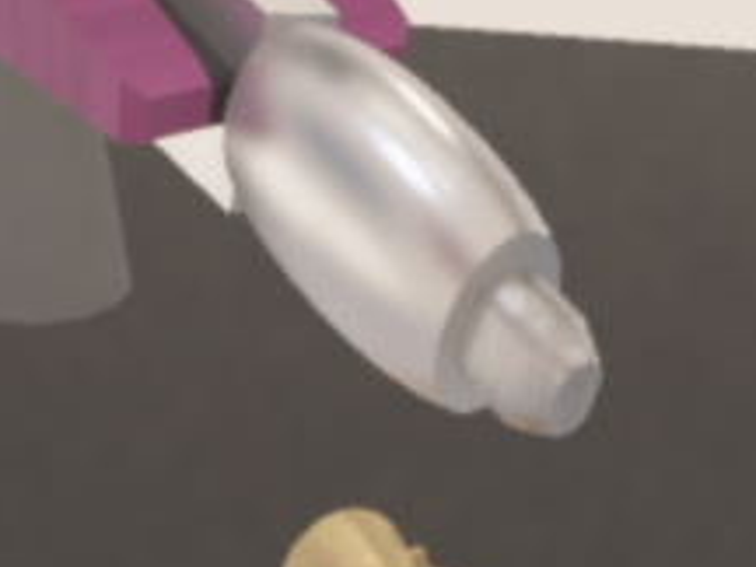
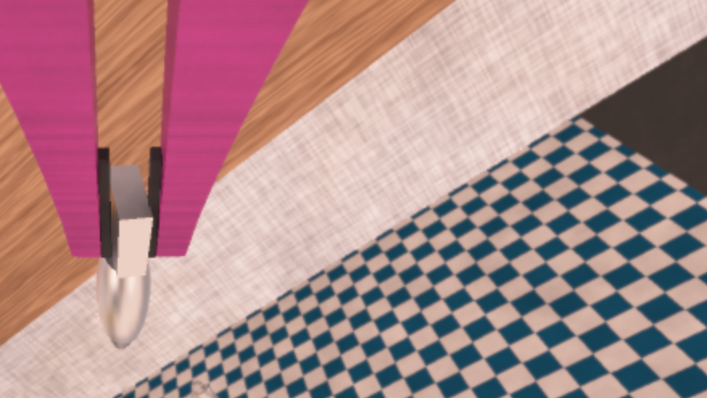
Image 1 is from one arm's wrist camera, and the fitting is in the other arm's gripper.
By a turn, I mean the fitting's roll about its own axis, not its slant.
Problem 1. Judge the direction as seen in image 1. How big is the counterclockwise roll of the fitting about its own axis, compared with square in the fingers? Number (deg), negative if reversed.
-10
